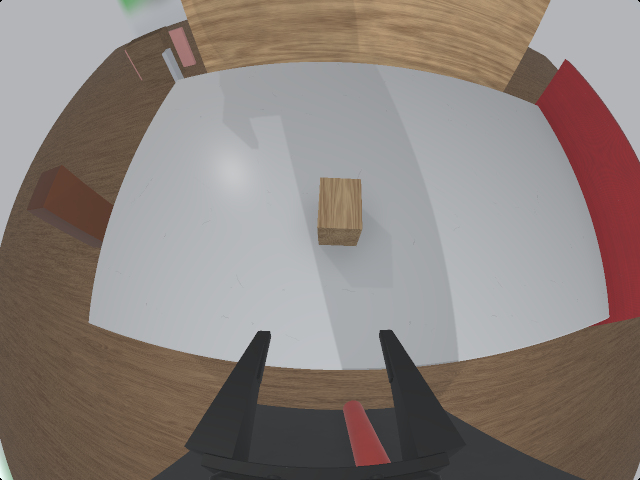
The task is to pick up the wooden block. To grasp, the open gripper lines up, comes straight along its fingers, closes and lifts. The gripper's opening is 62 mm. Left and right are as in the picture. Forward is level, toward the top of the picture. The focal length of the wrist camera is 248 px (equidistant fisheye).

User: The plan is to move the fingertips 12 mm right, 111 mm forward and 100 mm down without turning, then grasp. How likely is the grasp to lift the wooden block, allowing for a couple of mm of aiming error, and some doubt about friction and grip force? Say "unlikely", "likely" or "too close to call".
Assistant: likely

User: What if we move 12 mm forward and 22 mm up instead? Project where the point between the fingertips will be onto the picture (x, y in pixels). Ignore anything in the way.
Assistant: (324, 310)

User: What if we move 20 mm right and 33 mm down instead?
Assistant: (353, 332)

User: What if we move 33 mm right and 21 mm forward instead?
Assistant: (380, 296)

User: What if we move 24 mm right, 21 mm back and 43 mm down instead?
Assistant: (357, 359)
